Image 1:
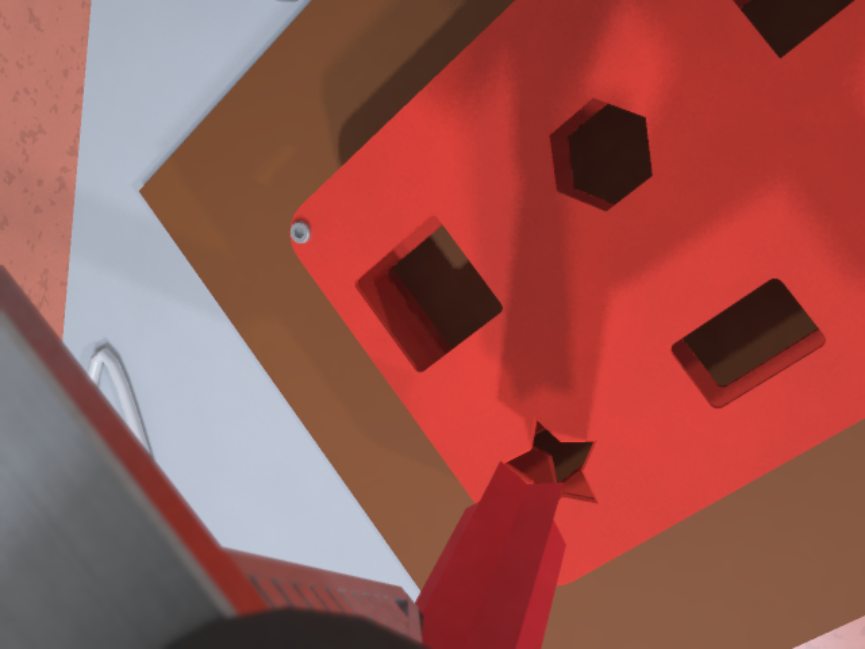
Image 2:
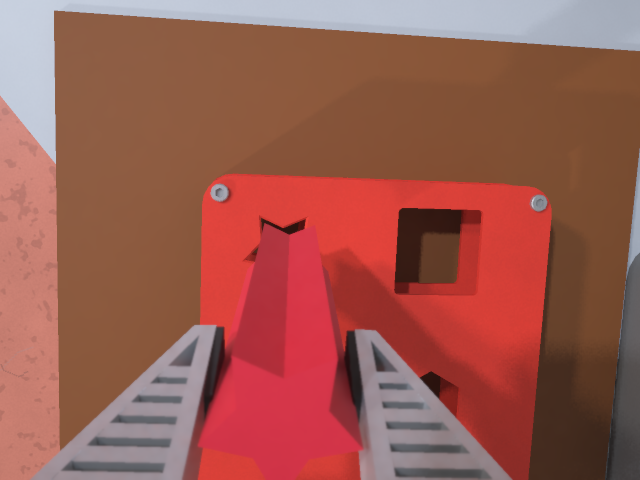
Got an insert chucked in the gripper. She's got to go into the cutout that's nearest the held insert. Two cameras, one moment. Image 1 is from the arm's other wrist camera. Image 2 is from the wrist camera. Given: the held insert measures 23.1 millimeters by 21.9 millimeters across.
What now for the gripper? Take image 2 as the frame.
Swing the insert's back end 5 degrees right and 5 degrees up in the image, pivoting on its tip. Shift the insert 1.4 mm down in the image. Then slide it straight in.

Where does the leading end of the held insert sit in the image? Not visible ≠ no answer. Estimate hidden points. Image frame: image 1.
(519, 511)

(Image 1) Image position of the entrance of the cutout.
(552, 468)

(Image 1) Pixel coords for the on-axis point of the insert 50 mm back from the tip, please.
(469, 640)

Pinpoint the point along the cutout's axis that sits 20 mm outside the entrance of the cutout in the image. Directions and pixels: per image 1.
(530, 498)

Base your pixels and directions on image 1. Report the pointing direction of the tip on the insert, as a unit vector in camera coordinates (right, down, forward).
[0.26, -0.20, 0.94]

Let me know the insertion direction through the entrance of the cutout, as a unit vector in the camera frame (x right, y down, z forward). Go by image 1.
[0.38, -0.18, 0.91]

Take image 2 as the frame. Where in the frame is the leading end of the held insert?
(288, 257)

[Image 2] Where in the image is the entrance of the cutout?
(282, 249)

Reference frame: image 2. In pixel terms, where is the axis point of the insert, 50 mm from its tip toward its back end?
(286, 317)

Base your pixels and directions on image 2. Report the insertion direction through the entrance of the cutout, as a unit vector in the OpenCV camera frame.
[-0.13, -0.13, 0.98]

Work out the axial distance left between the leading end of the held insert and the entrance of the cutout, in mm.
25.1 mm

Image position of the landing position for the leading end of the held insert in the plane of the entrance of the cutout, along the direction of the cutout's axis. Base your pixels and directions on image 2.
(282, 244)

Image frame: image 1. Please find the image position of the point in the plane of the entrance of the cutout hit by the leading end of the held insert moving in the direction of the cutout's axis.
(548, 471)

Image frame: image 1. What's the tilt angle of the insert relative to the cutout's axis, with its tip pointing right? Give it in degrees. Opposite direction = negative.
-7

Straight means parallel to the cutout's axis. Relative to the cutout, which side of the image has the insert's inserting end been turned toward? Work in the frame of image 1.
Left
